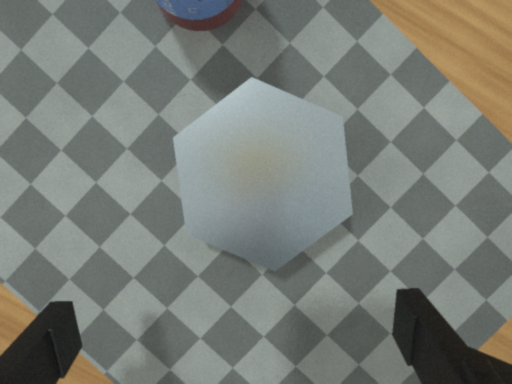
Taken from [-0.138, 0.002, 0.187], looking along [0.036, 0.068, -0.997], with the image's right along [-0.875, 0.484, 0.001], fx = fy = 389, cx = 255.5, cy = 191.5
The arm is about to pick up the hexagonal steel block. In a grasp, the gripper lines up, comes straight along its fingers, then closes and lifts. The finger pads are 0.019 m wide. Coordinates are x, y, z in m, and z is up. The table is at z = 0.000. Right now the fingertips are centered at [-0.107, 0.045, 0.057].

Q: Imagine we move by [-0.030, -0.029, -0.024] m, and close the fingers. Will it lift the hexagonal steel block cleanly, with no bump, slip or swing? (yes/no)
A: no

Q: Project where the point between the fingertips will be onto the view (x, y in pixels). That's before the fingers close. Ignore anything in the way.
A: [270, 196]

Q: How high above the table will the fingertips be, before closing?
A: 0.033 m

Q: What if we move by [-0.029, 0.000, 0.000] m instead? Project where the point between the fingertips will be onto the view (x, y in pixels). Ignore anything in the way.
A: [309, 278]

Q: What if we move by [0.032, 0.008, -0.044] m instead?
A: [187, 327]

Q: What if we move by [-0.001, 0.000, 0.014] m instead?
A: [237, 334]

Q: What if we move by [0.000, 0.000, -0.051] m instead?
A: [241, 274]
